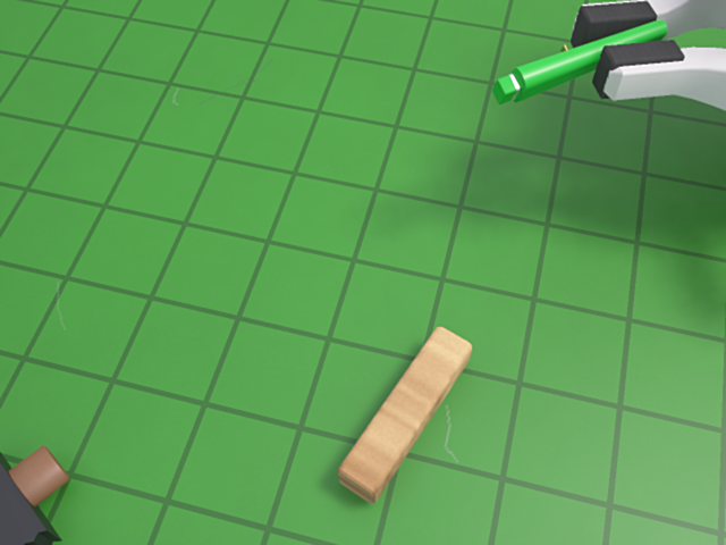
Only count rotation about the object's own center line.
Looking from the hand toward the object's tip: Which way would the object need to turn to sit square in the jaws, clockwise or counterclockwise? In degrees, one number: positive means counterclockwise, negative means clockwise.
-25
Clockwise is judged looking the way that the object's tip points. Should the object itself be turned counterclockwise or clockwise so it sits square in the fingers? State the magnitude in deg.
Clockwise, 25°
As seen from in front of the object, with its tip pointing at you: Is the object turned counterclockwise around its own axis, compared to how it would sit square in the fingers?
No
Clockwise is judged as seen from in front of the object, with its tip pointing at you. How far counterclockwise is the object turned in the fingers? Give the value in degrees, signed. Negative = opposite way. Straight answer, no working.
-25
